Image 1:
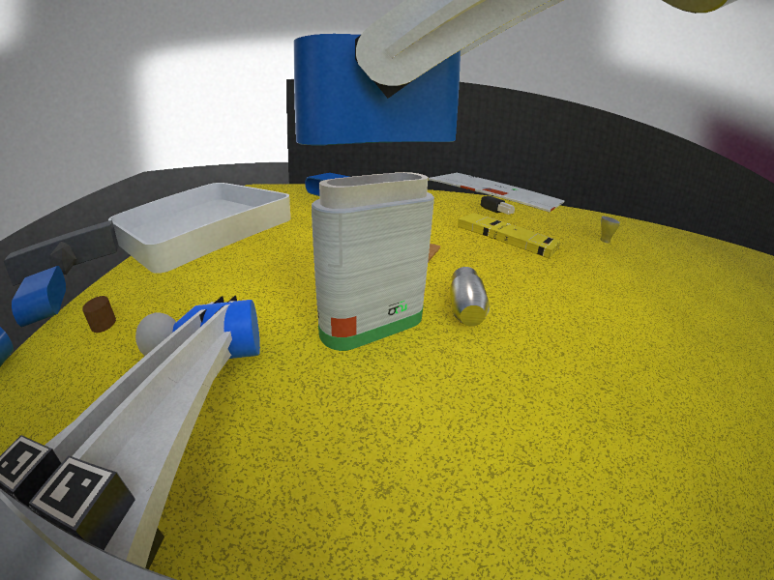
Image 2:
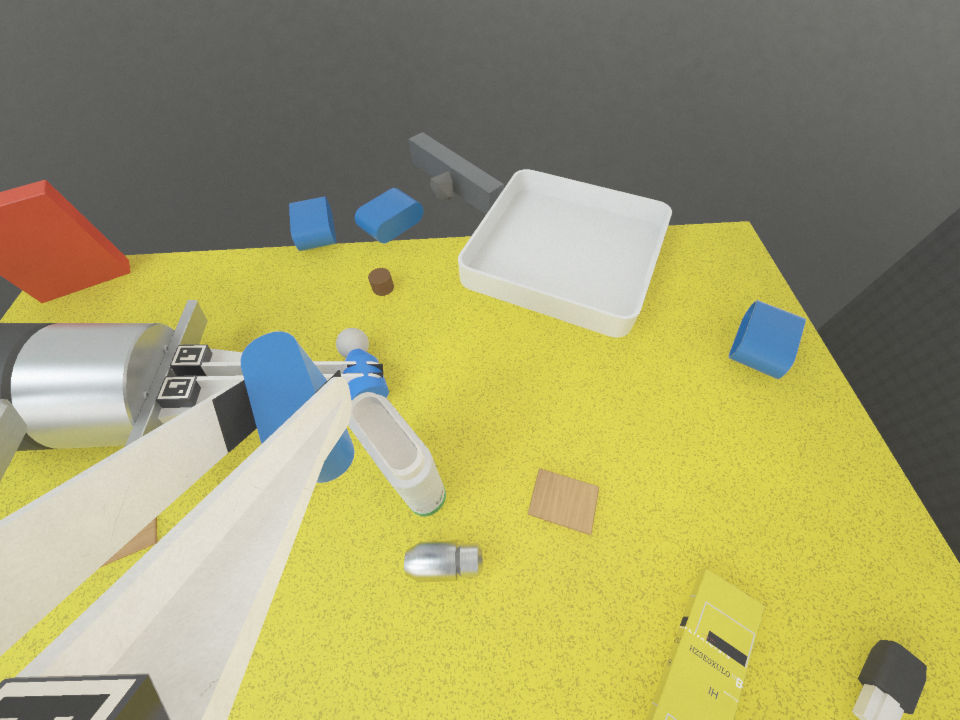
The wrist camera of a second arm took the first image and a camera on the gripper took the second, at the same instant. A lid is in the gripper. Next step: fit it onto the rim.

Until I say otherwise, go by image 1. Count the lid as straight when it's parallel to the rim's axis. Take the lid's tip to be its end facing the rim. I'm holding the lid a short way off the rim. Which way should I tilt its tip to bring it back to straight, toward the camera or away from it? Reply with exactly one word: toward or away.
toward

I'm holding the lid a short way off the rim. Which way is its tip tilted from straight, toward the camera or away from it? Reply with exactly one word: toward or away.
away

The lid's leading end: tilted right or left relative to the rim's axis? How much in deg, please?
Right, 0.7 deg

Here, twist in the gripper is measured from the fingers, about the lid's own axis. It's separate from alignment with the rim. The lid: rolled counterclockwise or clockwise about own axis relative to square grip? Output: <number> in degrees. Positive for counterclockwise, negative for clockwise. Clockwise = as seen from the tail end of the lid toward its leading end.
27.6

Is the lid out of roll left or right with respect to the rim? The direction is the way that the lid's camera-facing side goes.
Left

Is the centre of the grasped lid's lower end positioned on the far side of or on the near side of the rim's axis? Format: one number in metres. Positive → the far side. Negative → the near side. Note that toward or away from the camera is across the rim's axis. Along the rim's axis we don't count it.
-0.0242

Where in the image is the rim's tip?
[376, 178]

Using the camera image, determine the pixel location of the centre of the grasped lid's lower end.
[379, 138]

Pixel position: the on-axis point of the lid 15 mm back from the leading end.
[380, 93]

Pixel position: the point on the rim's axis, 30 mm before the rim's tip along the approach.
[379, 105]

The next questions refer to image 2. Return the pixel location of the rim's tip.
[384, 431]

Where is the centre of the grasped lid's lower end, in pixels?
[316, 423]

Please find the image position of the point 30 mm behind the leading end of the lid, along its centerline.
[282, 390]

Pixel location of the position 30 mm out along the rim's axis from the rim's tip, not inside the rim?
[366, 403]

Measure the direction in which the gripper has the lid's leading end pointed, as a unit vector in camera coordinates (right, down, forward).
[0.06, 0.54, 0.84]

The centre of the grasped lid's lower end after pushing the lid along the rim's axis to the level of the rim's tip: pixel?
[331, 439]

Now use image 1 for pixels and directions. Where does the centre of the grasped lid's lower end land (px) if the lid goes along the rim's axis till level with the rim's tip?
[377, 193]

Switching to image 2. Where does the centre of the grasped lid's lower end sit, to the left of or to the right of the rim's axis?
Left

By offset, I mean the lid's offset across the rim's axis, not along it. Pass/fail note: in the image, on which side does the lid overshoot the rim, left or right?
Left
